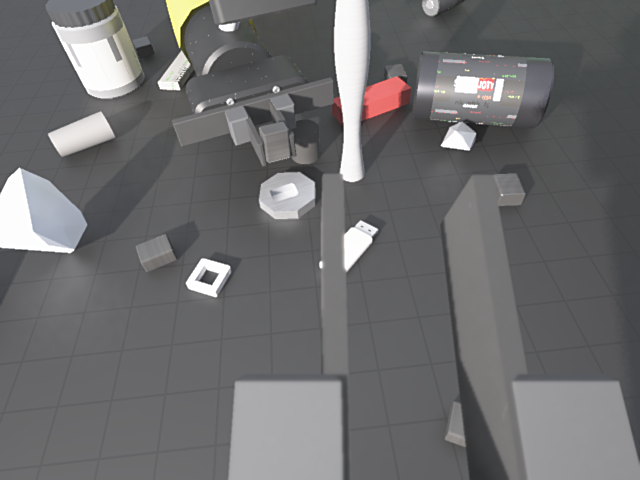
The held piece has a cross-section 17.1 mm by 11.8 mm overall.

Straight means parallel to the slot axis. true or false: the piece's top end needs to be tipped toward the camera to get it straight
true

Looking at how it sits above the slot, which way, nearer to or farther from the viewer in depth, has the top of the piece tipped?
Away from the viewer

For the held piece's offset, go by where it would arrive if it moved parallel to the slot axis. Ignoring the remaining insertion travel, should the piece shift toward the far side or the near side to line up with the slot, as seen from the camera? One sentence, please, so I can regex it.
It should shift toward the near side.

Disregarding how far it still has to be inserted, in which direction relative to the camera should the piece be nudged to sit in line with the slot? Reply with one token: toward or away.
toward
